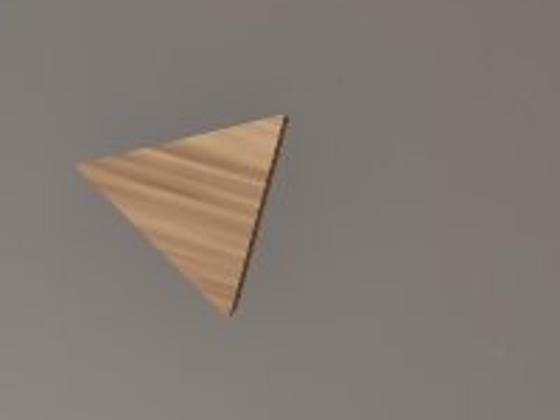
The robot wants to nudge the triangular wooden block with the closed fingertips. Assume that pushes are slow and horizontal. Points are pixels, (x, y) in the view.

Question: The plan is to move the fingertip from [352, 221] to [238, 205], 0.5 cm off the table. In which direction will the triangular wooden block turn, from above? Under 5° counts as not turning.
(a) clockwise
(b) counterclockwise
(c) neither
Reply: c

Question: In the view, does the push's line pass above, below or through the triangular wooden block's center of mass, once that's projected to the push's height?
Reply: Through it

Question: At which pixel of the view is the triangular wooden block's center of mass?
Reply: [201, 199]
